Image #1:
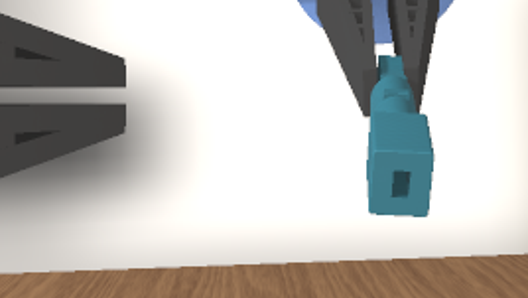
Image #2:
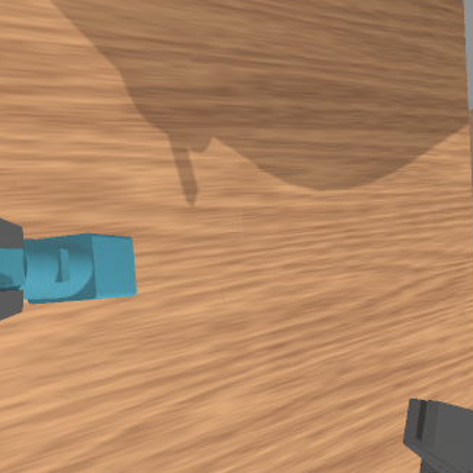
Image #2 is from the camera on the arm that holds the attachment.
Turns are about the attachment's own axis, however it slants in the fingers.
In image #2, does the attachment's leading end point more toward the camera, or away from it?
away
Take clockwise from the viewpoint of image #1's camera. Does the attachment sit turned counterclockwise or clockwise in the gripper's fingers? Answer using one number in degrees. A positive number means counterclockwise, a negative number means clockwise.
-5
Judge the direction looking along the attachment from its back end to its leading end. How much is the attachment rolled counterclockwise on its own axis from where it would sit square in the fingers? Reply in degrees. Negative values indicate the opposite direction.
+5
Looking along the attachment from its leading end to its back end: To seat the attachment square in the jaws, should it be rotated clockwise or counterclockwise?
counterclockwise
